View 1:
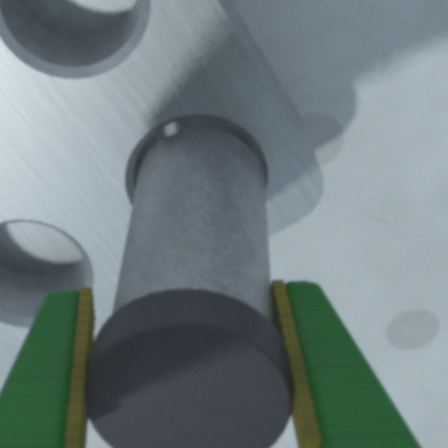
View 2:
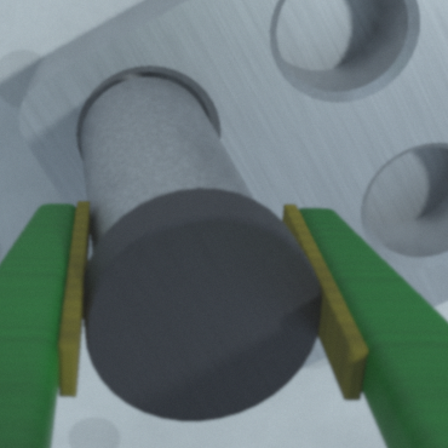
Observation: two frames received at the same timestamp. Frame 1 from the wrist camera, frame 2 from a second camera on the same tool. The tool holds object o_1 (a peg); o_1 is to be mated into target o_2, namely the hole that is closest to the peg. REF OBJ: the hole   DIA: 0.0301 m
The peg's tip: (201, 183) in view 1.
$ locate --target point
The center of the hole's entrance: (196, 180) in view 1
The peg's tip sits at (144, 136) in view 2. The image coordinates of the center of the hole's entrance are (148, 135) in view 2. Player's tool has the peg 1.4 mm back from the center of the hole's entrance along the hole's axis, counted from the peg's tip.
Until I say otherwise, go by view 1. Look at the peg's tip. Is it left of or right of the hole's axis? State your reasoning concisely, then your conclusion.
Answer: Leading end at (201, 183), hole at (196, 180)
Gap along the axis ≈ 1.4 mm
Pushed straight in, it lands at (200, 180)
Its miss has a component of 4.3 px right
Scale that way ≈ 4.21 px/mm
Offset = 4.3 / 4.21 = 1.0 mm
Answer: Right

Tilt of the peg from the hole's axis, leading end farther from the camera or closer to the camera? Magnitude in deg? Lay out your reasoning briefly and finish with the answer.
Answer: If it were straight, the peg would be seen about 30° from end-on
It's seen about 29° from end-on
Its rear end leans 30 - 29 = 1° closer to the camera, so its leading end points farther from the camera
Answer: Farther, 1°

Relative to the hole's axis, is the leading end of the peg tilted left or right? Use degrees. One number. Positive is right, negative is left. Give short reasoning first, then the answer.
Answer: Leading end at (201, 183)
50 mm back along its center line: (192, 313)
If it were straight, that would be at (216, 314)
The difference has a component of 23.4 px left
At about 5.33 px/mm, that's 23.4 / 5.33 = 4.4 mm
Its rear end leans asin(4.4 / 50) = 5° that way, so its leading end points right
Answer: 5

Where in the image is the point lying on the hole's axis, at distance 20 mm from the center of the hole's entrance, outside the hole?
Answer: (201, 225)

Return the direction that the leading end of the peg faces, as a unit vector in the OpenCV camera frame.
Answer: [0.07, -0.56, 0.82]

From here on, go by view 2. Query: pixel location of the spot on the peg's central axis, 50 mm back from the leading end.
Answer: (178, 241)

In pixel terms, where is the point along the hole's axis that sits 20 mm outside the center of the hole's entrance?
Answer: (151, 168)

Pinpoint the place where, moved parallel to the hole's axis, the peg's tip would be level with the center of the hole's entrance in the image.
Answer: (144, 134)
